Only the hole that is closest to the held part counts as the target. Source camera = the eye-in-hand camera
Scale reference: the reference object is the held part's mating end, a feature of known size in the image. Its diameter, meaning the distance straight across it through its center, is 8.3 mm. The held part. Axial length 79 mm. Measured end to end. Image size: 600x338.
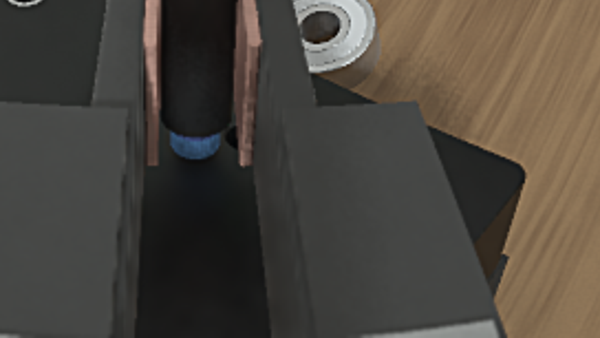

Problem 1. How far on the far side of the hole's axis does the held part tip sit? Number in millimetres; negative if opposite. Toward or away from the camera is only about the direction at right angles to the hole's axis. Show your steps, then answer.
Tip at (195, 144), hole at (250, 135)
Gap along the axis ≈ 1.7 mm
Pushed straight in, it lands at (195, 151)
Its miss has a component of 17.5 px toward the camera
Scale that way ≈ 3.61 px/mm
Offset = 17.5 / 3.61 = 4.8 mm
Answer: -4.8
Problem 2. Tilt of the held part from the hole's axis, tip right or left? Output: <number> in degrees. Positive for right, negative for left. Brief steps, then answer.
Tip at (195, 144)
20 mm back along its center line: (197, 52)
If it were straight, that would be at (196, 52)
The difference has a component of 1.0 px right
At about 6.27 px/mm, that's 1.0 / 6.27 = 0.2 mm
Its back end leans asin(0.2 / 20) = 1° that way, so its tip points left
Answer: -1
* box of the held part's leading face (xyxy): [172, 130, 218, 158]
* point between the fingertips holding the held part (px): (197, 21)
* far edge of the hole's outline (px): (250, 120)
